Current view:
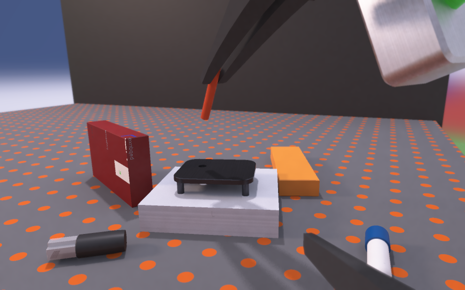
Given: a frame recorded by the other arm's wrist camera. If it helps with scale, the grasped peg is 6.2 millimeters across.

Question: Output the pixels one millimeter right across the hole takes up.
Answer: 1.3
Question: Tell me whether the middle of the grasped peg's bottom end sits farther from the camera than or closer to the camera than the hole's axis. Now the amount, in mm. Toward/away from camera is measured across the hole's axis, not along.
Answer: Unclear from this view: somewhere between 5.0 mm closer and 6.0 mm farther. A closer look or another angle would help.
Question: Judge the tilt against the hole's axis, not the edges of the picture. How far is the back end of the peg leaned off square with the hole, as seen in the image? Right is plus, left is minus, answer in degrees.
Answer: 14°
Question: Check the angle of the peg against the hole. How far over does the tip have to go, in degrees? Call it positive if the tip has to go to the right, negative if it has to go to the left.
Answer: +14°
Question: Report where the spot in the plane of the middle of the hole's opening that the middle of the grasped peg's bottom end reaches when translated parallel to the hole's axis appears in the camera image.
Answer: (206, 165)
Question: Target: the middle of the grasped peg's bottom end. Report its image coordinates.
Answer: (204, 118)
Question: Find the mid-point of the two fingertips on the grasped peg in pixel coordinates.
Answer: (212, 81)
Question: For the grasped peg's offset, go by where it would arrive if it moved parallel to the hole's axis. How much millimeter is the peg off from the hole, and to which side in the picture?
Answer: 2.9 mm to the right
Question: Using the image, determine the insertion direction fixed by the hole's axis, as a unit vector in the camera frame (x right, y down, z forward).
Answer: [0.01, 0.97, 0.23]
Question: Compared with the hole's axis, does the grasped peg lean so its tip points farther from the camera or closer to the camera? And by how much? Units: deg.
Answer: farther, 17°
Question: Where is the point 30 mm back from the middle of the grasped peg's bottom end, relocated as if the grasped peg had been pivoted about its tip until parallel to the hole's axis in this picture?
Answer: (203, 77)
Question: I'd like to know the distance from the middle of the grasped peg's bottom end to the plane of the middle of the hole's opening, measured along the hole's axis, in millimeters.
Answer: 36.7 mm
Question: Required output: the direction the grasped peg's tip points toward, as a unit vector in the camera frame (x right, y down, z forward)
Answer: [-0.25, 0.85, 0.47]
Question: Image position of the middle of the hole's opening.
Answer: (202, 166)
